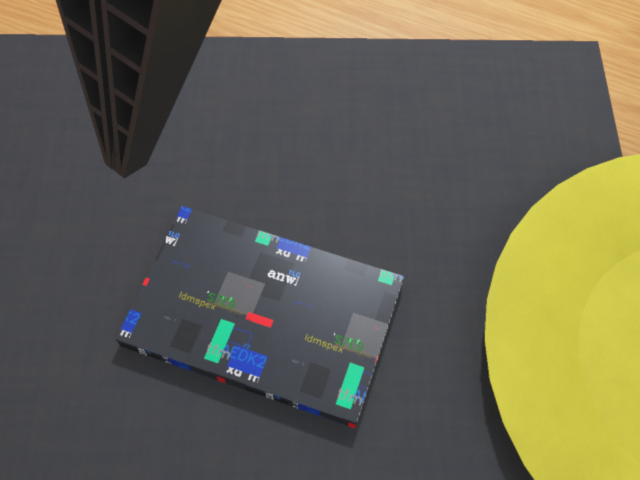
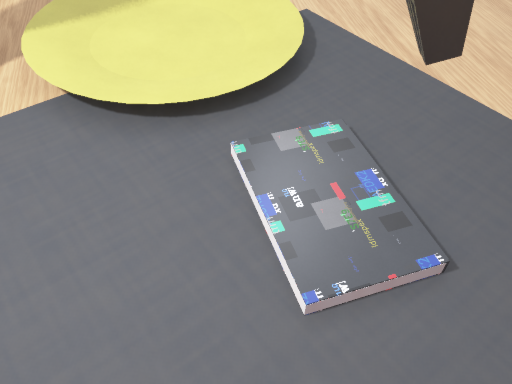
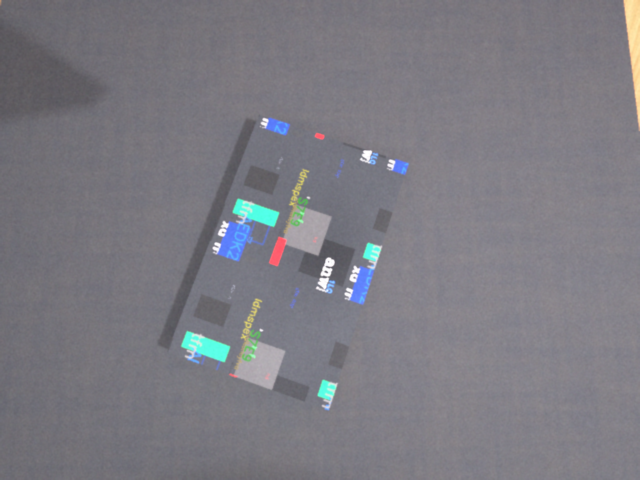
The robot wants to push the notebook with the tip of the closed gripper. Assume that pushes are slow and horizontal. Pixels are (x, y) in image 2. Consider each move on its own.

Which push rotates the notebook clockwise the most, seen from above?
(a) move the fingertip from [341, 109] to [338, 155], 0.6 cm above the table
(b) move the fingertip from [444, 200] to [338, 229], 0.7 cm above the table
(b)
